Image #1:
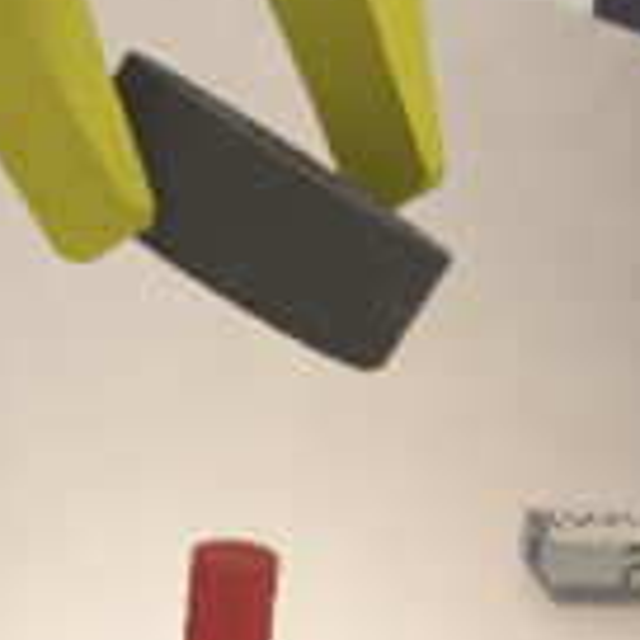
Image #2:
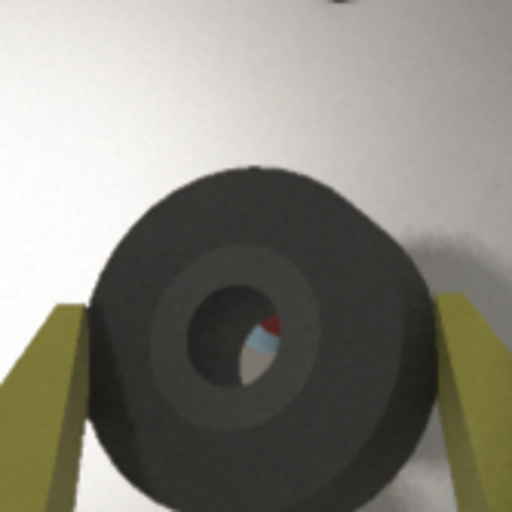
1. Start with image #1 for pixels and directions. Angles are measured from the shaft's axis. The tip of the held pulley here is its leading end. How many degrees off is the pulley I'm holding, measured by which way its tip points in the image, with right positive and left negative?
-27°
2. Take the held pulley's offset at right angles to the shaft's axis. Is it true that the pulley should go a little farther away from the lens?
No
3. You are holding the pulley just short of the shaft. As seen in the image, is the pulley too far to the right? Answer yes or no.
No
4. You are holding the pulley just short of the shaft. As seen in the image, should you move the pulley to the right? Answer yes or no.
Yes
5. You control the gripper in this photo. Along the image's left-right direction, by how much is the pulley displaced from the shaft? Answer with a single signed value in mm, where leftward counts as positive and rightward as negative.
+4.2 mm
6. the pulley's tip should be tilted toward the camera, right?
no
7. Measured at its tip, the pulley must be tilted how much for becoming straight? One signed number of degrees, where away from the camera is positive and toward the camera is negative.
+8°
